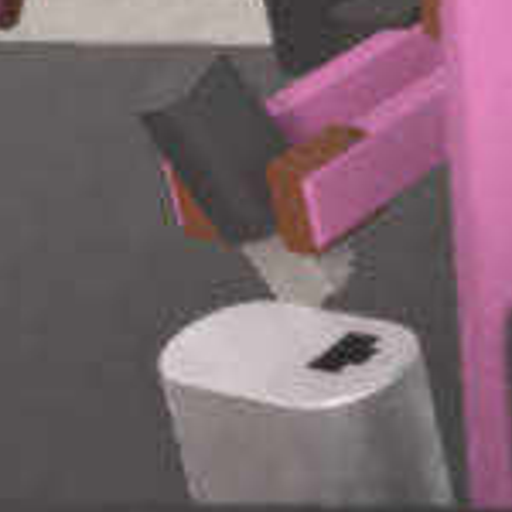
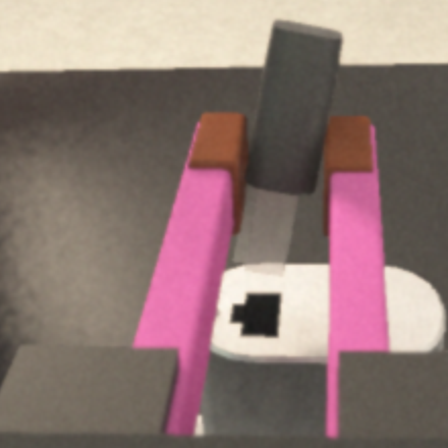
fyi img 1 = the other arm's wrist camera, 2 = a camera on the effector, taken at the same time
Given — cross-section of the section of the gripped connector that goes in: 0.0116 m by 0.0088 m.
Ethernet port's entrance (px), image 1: (343, 352)
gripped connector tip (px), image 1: (320, 283)
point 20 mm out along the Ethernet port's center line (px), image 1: (316, 234)
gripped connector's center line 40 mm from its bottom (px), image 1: (182, 84)
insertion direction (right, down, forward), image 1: [0.21, 0.96, 0.21]
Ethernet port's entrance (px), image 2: (261, 313)
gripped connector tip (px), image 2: (265, 261)
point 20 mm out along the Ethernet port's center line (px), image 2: (258, 225)
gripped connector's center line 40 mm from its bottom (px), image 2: (306, 36)
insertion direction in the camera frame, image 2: [-0.03, 0.85, 0.52]
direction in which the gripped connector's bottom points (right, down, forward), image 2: [-0.19, 0.95, 0.23]
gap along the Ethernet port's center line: 11.8 mm
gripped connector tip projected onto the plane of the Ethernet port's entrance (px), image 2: (267, 312)
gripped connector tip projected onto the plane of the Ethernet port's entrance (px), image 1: (337, 353)

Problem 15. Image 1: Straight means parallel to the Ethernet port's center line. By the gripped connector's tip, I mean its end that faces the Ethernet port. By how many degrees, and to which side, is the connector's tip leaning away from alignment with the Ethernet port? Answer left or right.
19 degrees, right

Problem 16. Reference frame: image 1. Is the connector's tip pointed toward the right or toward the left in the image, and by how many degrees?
Toward the right, 19°

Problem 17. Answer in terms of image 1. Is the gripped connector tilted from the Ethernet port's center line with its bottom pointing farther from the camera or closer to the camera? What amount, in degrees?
farther, 5°

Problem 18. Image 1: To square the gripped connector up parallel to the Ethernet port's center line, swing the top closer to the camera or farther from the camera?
farther

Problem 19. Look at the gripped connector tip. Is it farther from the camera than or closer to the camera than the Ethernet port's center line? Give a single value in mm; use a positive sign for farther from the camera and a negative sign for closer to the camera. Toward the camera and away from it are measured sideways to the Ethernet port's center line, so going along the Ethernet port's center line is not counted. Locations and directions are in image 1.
+0.3

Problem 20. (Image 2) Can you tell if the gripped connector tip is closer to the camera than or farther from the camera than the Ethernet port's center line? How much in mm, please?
farther, 0.4 mm

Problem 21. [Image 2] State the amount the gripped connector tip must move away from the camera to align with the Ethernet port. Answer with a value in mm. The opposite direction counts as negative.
-0.4
